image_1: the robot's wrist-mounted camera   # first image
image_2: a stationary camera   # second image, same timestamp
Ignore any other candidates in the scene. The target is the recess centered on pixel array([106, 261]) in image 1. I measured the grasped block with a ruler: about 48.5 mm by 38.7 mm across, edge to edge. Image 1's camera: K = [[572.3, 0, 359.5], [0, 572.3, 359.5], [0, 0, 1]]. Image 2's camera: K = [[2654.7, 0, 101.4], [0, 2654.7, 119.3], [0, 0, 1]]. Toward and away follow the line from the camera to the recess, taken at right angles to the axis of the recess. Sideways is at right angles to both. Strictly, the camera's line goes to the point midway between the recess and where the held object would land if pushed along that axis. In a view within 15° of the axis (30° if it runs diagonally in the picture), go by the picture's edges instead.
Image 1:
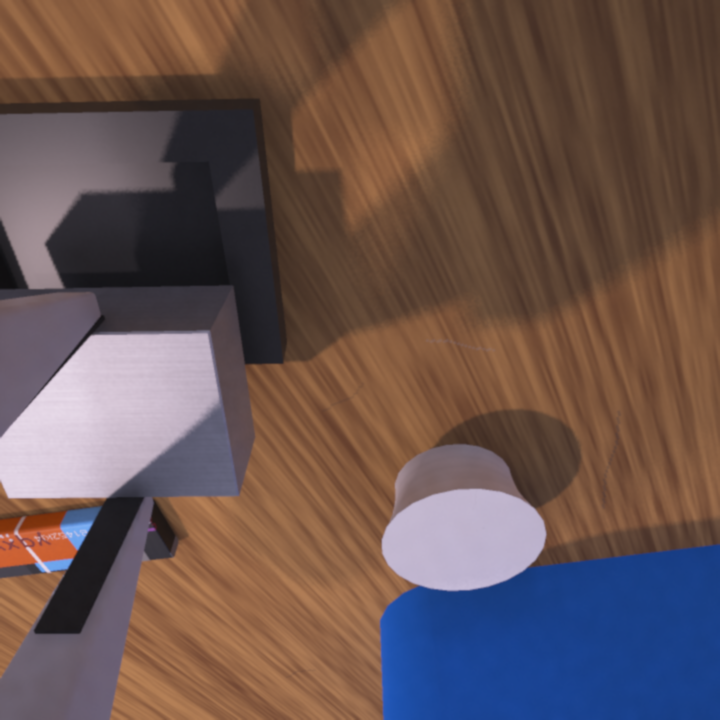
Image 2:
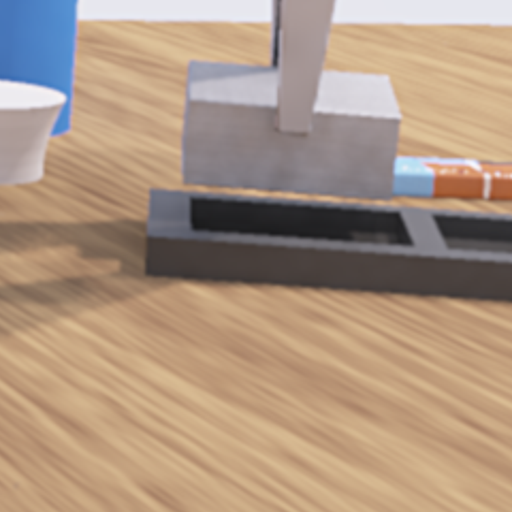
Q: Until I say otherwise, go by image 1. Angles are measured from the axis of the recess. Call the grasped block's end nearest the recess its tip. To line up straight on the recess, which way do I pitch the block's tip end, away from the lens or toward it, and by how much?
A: Toward the lens, 4°
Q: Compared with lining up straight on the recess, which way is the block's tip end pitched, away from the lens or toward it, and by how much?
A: Away from the lens, 4°
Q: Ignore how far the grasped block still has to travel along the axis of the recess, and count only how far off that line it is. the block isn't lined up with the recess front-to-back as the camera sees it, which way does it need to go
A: forward, toward the camera
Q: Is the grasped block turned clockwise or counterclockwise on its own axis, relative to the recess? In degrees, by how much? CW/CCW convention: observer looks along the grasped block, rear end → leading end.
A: 0°
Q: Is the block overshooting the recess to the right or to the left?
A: right
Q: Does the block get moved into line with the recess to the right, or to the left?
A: left
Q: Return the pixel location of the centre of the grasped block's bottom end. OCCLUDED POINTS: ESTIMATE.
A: [136, 367]
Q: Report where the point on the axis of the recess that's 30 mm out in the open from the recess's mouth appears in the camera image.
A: [42, 341]
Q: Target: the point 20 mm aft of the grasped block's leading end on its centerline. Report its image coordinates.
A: [100, 421]
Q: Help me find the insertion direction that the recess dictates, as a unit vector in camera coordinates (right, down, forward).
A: [0.00, -0.59, 0.81]
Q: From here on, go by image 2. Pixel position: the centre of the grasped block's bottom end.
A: [283, 170]
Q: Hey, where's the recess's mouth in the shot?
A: [298, 220]
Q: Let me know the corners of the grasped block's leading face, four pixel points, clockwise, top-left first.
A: [181, 140], [379, 157], [391, 202], [181, 184]
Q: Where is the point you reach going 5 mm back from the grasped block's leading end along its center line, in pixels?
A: [285, 150]
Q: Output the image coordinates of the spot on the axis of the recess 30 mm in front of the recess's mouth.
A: [309, 92]
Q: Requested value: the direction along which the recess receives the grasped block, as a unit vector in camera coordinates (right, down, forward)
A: [-0.07, 0.98, 0.16]
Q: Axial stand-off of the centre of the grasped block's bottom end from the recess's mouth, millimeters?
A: 7.5 mm
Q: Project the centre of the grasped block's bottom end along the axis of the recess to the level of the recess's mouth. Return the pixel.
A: [280, 201]
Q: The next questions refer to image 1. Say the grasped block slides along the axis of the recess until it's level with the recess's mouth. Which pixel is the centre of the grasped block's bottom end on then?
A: [146, 348]
